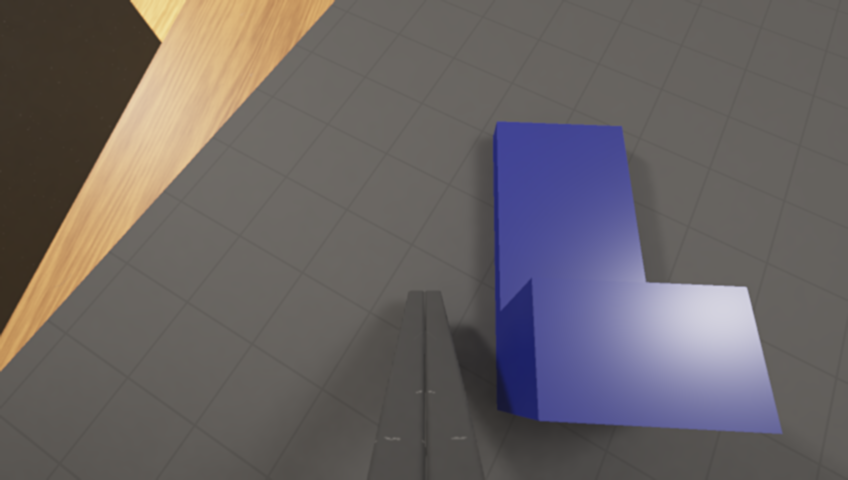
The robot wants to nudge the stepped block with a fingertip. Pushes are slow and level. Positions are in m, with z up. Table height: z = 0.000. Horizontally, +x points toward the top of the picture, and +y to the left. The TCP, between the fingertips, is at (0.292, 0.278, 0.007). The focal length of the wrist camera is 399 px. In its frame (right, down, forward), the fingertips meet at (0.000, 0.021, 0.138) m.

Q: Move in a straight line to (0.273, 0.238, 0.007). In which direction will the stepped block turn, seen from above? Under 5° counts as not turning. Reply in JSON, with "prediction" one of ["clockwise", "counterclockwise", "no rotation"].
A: {"prediction": "counterclockwise"}

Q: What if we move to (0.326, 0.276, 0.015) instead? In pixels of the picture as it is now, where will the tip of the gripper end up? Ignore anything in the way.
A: (429, 202)

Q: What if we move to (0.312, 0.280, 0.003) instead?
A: (421, 250)

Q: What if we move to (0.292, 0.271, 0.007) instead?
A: (446, 300)
